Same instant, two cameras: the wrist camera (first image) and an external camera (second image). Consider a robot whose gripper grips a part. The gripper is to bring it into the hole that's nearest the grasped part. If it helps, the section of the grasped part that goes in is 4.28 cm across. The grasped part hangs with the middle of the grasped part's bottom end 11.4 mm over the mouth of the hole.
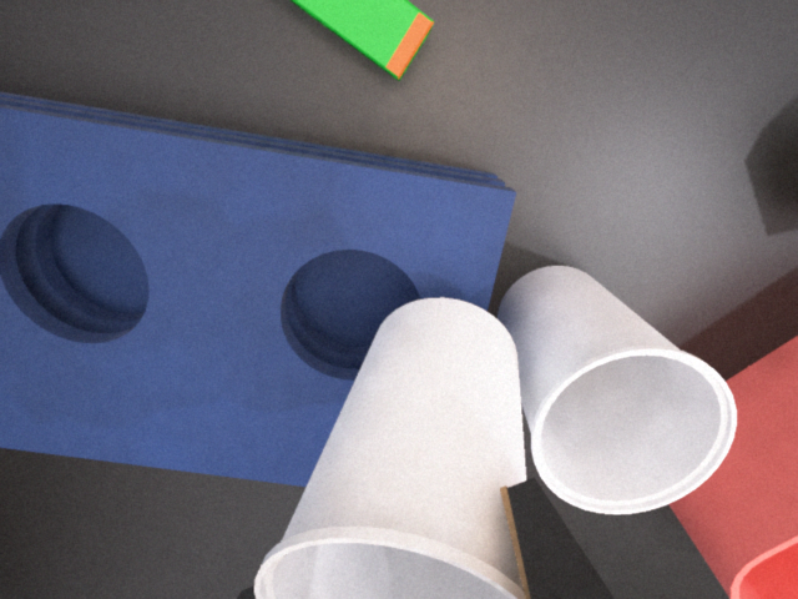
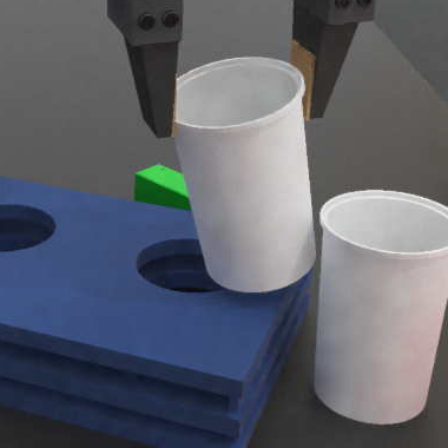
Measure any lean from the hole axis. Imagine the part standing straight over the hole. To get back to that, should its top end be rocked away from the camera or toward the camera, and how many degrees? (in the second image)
Away from the camera, 9 degrees.
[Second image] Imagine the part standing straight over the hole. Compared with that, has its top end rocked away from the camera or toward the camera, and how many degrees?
Toward the camera, 9 degrees.
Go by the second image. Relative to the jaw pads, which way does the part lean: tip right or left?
right
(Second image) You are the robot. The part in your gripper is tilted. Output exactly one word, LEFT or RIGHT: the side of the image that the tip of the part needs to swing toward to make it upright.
LEFT
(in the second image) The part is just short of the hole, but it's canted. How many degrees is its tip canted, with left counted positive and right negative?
-11°
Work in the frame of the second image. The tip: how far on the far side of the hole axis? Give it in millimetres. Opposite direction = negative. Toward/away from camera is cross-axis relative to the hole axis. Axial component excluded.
-11
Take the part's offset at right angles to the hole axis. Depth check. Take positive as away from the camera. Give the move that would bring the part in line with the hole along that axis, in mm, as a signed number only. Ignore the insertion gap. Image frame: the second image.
+11
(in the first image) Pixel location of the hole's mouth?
(352,318)
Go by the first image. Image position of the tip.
(443,359)
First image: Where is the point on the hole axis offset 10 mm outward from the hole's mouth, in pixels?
(348,332)
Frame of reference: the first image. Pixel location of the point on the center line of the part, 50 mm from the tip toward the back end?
(416,504)
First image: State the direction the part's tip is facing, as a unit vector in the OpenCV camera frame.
[0.19, -0.52, 0.83]
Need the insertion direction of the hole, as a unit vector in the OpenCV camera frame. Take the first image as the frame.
[0.01, -0.38, 0.93]
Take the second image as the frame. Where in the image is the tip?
(260,257)
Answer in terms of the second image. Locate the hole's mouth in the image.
(190,264)
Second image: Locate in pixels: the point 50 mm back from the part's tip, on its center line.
(241,149)
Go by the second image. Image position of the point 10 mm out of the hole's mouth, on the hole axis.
(191,242)
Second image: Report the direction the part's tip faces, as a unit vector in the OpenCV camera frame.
[0.23, 0.83, 0.51]
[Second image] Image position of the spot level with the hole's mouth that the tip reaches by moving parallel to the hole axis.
(258,282)
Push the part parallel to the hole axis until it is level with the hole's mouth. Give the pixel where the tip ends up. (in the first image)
(441,341)
